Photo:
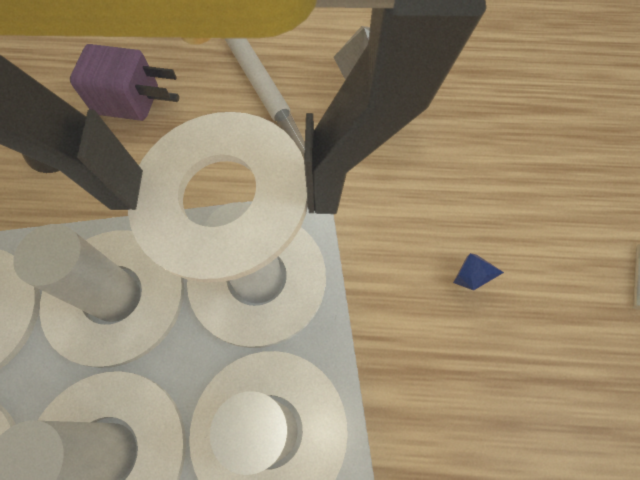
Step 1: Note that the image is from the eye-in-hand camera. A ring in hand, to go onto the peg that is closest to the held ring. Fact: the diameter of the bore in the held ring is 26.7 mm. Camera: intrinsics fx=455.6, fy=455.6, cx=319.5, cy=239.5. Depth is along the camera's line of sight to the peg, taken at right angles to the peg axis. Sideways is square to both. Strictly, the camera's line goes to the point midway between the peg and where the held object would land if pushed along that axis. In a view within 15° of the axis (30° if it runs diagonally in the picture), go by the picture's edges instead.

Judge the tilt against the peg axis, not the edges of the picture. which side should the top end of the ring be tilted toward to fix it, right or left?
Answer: right
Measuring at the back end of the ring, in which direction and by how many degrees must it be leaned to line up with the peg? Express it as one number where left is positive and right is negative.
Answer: -6°
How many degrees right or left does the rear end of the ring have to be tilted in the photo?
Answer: 6° right.
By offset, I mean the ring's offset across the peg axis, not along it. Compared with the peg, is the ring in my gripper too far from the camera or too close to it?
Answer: It's too far from the camera.
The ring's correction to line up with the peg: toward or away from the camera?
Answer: Toward
